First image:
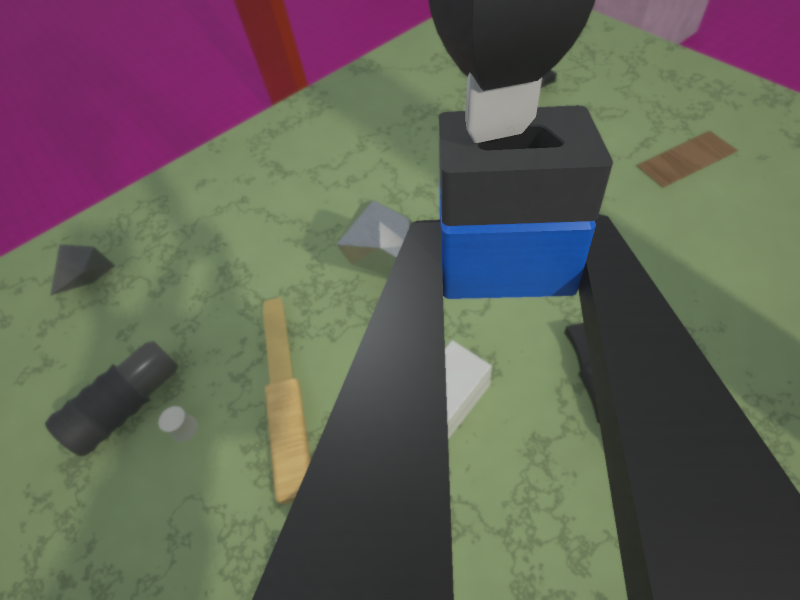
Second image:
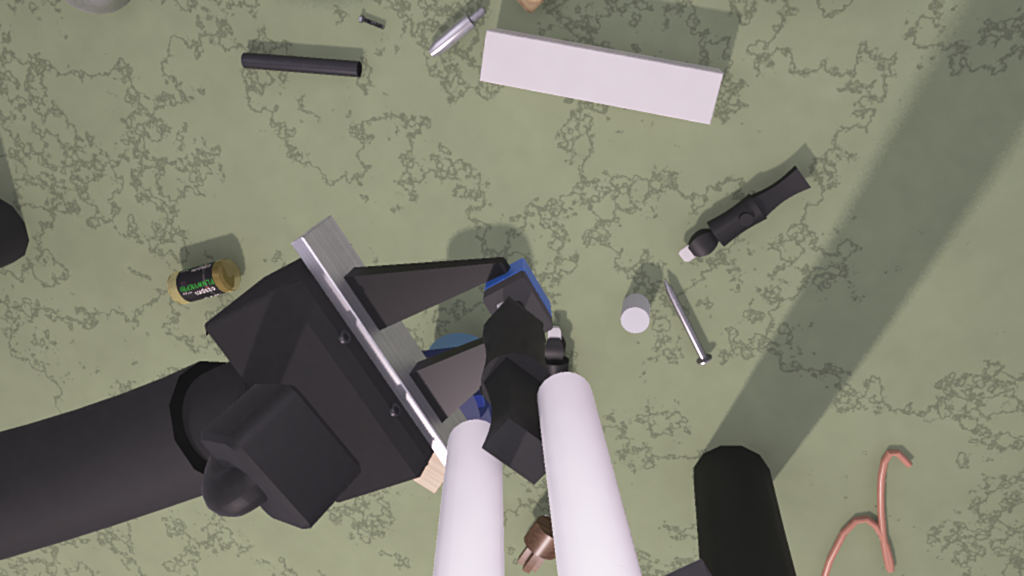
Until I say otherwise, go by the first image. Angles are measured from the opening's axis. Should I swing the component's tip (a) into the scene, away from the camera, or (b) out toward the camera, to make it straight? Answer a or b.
a
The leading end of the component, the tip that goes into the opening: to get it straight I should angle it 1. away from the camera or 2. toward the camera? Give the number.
1
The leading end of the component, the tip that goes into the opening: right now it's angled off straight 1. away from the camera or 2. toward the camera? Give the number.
2
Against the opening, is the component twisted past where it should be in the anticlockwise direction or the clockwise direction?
anticlockwise
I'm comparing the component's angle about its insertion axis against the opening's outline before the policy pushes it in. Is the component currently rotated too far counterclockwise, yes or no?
Yes.
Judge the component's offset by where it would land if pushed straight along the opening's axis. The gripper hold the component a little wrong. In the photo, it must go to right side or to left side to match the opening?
Right side
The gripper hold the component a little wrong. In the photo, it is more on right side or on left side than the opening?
Left side
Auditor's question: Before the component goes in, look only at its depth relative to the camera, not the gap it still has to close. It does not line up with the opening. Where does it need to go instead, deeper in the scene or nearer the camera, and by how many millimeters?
Deeper in the scene, 0.8 mm
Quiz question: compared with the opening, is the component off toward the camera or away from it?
Toward it
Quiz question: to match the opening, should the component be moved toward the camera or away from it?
Away from it
